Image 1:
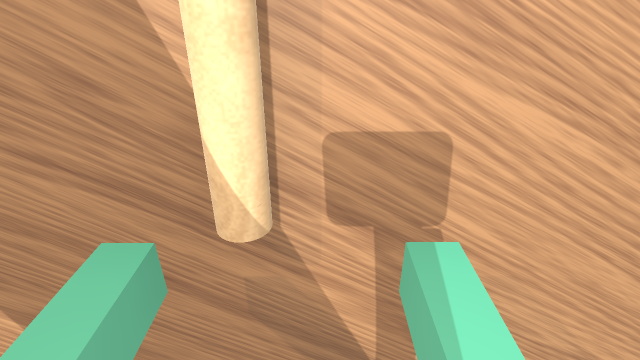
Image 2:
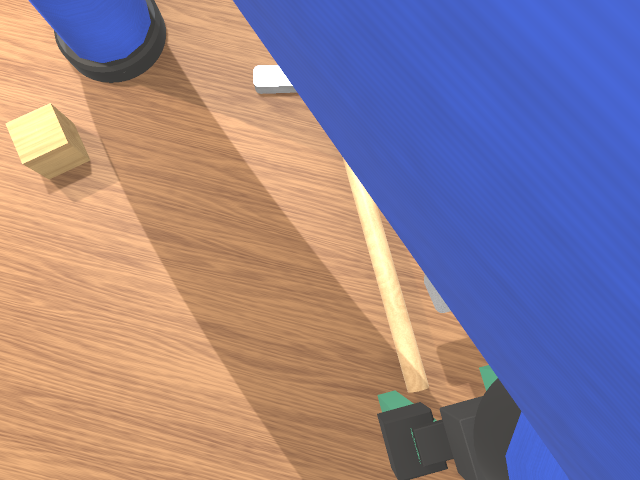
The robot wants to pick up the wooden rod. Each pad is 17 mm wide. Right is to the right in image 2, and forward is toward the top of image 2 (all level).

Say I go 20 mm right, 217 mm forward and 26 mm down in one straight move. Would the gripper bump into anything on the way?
Yes
